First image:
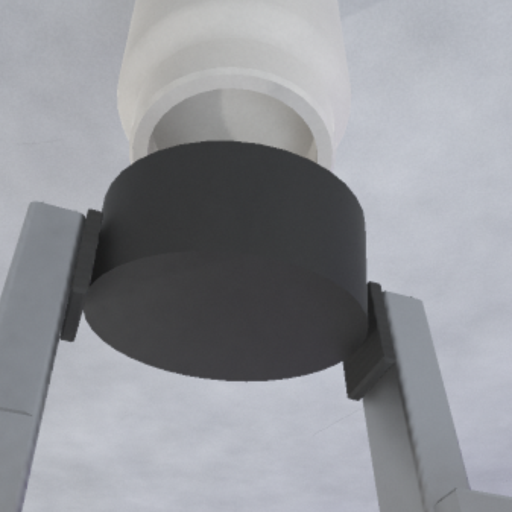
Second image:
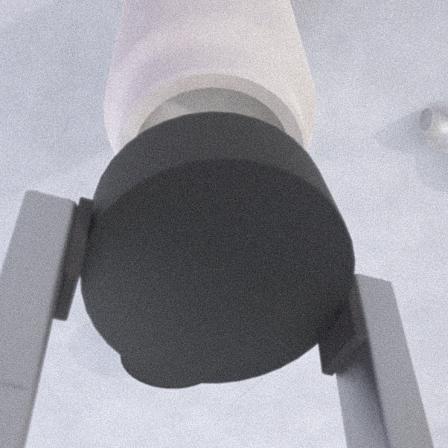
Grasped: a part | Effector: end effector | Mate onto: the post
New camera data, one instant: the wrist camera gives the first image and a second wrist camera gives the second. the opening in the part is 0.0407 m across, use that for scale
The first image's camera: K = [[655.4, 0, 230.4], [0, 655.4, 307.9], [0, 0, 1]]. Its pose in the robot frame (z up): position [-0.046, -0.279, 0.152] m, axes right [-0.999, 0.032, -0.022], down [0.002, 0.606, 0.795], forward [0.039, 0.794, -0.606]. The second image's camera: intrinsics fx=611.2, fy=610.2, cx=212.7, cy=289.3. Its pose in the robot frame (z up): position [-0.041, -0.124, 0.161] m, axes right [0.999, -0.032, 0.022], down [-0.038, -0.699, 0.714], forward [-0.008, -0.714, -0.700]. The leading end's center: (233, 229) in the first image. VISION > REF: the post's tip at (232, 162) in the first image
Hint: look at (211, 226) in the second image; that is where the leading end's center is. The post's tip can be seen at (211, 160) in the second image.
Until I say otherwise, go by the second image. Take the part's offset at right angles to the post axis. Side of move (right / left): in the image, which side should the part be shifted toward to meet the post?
Right
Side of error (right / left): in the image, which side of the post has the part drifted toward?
Left
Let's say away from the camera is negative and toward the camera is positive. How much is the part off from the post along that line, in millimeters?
-1.6 mm
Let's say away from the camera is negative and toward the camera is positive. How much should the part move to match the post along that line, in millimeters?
+1.6 mm
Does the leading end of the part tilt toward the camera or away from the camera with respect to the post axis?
Away
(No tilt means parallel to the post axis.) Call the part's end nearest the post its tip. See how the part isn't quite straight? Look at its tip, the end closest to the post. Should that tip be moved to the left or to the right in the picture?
Right
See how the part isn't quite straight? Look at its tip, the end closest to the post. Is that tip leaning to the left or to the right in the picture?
Left
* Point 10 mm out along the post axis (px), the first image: (231, 198)
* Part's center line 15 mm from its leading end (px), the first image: (226, 306)
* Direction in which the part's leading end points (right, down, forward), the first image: [0.07, -0.88, 0.47]
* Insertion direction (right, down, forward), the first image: [0.02, -0.80, 0.61]
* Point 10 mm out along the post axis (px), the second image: (213, 189)
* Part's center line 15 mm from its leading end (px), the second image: (217, 272)
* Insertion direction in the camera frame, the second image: [-0.02, -0.71, 0.70]
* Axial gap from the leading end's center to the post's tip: 0.0195 m
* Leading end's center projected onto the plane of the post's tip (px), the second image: (209, 167)
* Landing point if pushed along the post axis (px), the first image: (235, 155)
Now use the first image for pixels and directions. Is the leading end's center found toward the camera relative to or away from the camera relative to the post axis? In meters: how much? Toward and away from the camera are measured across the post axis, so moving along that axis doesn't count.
Toward, 0.0017 m
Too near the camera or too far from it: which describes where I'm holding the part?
Too near the camera.
